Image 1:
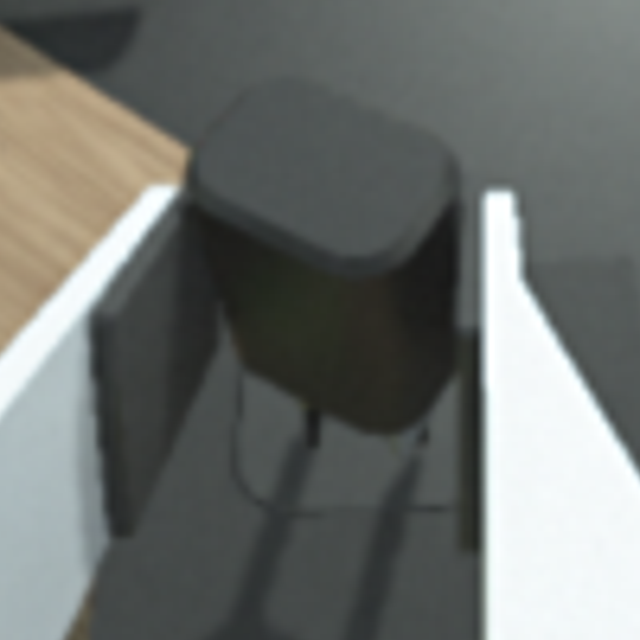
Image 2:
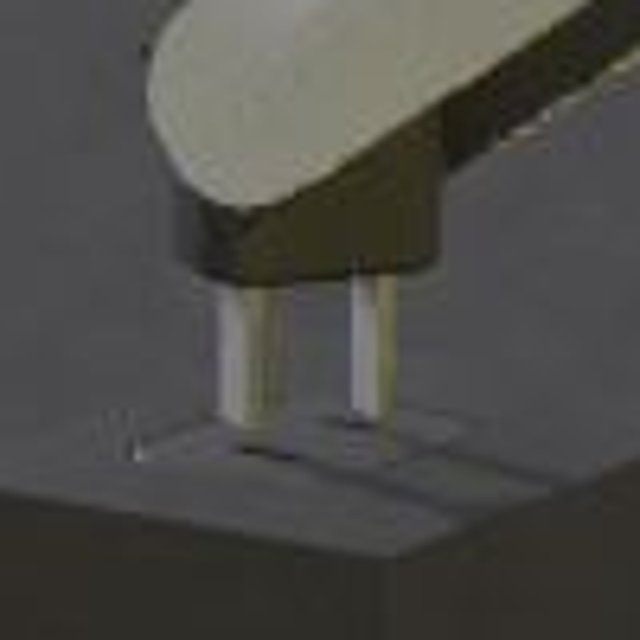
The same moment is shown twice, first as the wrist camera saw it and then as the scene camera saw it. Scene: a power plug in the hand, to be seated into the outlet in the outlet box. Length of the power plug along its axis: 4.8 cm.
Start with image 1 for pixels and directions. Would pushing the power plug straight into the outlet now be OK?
No. Twist the power plug 32° counterclockwise, as seen from its upper end. Then slide it straight in.
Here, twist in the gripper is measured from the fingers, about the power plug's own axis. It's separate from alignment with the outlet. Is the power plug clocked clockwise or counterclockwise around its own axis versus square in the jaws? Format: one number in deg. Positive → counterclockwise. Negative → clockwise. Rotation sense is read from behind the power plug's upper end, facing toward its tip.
-30
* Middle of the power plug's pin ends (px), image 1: [363, 413]
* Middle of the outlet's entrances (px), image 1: [364, 420]
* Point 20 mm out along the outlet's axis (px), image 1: [350, 332]
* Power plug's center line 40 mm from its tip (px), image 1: [327, 214]
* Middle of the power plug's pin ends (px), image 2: [307, 420]
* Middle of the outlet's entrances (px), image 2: [306, 438]
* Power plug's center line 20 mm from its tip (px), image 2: [307, 214]
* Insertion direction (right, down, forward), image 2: [-0.05, 0.98, 0.19]
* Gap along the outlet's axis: 1.7 mm
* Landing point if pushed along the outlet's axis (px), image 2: [306, 438]
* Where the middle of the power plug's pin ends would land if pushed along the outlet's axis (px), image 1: [365, 420]
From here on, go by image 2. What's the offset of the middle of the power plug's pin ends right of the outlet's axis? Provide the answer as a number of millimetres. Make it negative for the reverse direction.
0.0
